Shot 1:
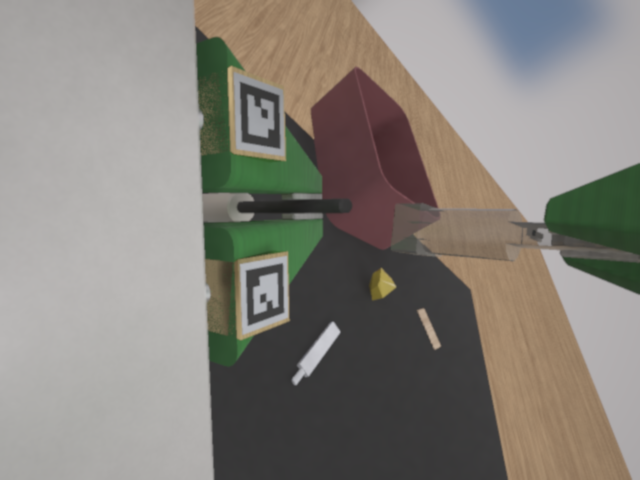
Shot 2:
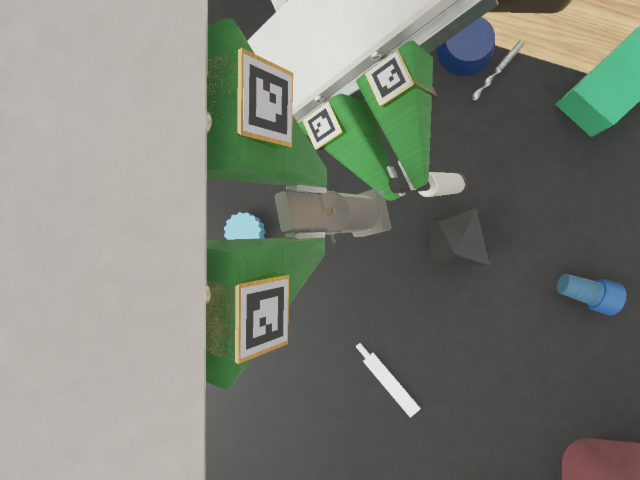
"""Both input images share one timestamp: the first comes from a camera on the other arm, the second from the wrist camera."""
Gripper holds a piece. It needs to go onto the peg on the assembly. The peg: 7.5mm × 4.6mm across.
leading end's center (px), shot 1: (406, 230)
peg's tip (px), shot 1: (347, 205)
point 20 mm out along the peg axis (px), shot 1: (407, 204)
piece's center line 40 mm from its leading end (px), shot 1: (554, 237)
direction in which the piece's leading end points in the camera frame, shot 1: [-0.74, -0.06, 0.67]
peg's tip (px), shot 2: (393, 185)
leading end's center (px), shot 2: (373, 213)
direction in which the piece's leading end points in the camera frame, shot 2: [0.58, -0.04, 0.81]
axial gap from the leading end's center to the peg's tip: 0.0158 m
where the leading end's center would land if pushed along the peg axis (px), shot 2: (387, 211)
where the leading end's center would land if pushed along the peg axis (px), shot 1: (362, 228)
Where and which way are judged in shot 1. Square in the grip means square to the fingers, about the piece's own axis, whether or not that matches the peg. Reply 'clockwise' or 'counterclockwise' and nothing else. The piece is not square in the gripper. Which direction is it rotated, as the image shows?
counterclockwise
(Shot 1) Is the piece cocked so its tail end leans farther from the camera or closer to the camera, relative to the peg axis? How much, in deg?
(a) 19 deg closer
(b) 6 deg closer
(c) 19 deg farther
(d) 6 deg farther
b
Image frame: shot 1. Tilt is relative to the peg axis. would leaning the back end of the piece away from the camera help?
yes
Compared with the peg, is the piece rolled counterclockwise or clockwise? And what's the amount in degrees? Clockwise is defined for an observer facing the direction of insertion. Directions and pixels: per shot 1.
clockwise, 10 deg
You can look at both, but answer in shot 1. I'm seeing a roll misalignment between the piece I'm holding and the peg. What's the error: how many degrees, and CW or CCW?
10° CW
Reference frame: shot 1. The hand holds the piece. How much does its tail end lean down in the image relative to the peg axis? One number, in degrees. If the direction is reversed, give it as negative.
+1
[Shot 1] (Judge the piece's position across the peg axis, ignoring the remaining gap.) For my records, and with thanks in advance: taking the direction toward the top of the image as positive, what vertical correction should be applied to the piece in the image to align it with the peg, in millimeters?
+7.5 mm
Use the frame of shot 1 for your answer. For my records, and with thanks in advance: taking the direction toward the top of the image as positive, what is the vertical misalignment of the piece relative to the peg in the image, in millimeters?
-7.5 mm
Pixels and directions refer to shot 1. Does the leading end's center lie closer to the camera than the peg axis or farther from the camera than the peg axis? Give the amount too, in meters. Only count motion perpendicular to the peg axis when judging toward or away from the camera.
farther, 0.0097 m
